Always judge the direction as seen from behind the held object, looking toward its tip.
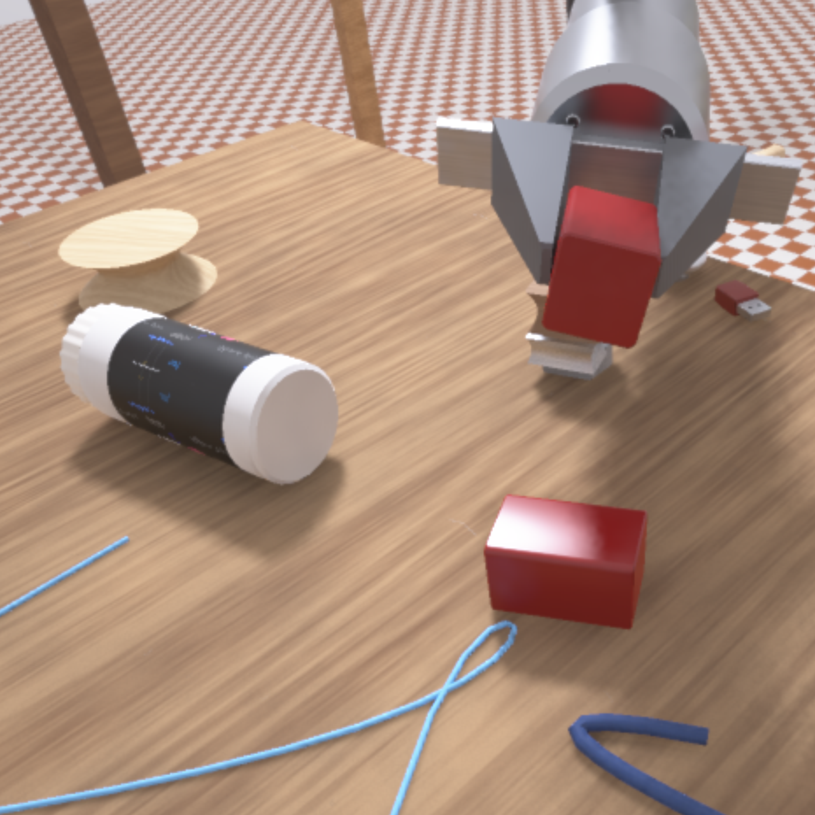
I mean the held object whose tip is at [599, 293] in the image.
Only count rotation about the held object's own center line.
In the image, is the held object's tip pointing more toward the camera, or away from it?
toward
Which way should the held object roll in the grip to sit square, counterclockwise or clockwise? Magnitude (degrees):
7° clockwise
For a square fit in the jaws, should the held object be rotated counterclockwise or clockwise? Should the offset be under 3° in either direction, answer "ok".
clockwise
